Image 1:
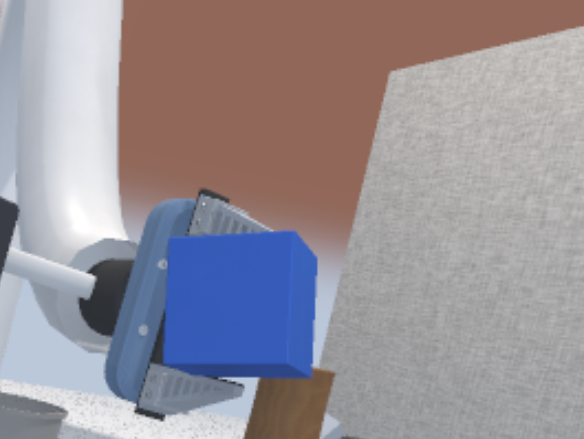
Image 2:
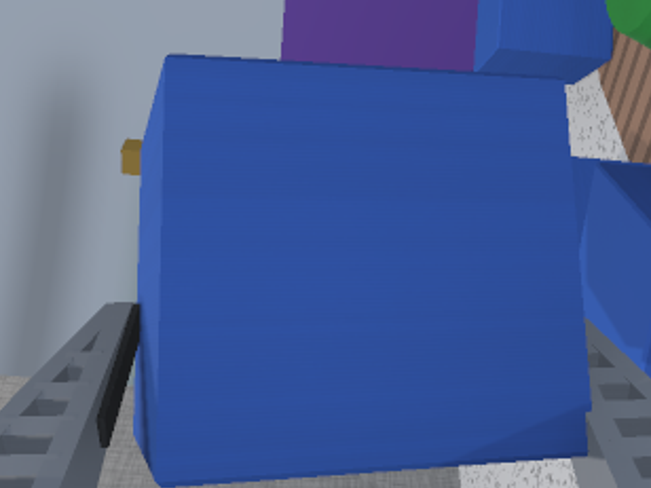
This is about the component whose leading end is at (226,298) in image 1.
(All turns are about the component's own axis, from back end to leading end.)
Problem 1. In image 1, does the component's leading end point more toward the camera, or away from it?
Toward
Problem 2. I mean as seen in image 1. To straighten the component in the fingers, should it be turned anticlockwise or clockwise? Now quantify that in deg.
Clockwise, 15 deg
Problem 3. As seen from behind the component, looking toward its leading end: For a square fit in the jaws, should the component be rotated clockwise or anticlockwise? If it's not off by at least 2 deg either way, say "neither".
Anticlockwise
